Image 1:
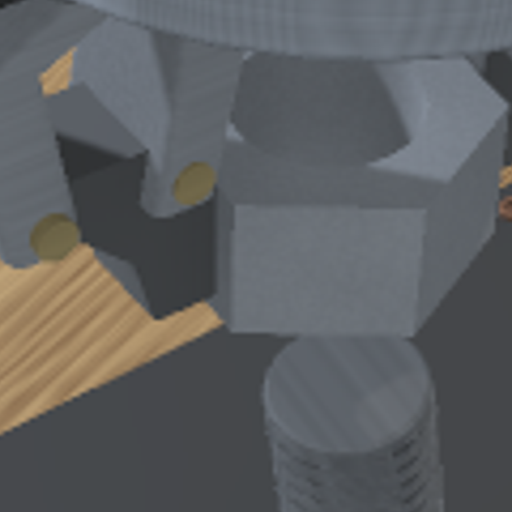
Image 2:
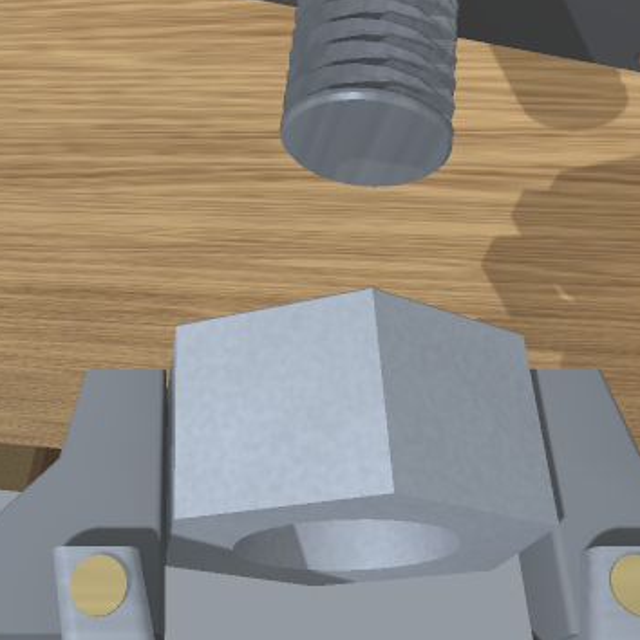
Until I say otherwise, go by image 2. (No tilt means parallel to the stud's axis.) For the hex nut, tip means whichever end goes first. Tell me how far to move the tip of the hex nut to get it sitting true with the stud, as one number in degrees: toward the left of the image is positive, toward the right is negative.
-9.5°

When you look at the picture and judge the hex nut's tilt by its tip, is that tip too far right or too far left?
The tip is too far left.

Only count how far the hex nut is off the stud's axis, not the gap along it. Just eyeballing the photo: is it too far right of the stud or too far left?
It's too far left.

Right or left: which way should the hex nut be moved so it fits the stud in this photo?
right
